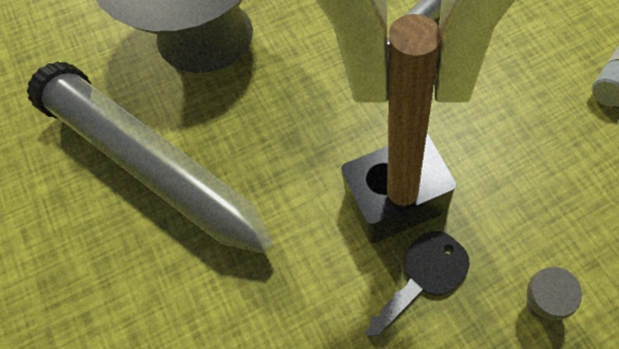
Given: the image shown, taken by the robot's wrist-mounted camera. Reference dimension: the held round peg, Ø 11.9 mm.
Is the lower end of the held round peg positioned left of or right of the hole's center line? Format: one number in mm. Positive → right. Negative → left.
7.5
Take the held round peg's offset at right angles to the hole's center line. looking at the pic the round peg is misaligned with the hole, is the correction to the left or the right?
to the left
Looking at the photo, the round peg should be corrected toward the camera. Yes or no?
No
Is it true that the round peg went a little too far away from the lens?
No
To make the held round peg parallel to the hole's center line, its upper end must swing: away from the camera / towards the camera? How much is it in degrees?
0°
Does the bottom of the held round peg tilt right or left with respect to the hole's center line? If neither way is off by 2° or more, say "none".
none
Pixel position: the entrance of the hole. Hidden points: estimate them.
(384, 178)
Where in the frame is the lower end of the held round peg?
(403, 191)
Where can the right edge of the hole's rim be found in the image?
(402, 179)
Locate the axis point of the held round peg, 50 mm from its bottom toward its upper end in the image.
(408, 114)
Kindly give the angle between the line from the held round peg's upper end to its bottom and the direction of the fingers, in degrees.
2°
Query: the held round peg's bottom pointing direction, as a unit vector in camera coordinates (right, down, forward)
[-0.03, 0.37, 0.93]
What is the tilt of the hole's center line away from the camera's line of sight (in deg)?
27°
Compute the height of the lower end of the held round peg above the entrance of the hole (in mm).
1.2 mm
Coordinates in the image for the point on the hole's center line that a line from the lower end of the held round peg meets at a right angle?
(383, 177)
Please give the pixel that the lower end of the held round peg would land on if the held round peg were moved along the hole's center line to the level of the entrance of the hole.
(403, 192)
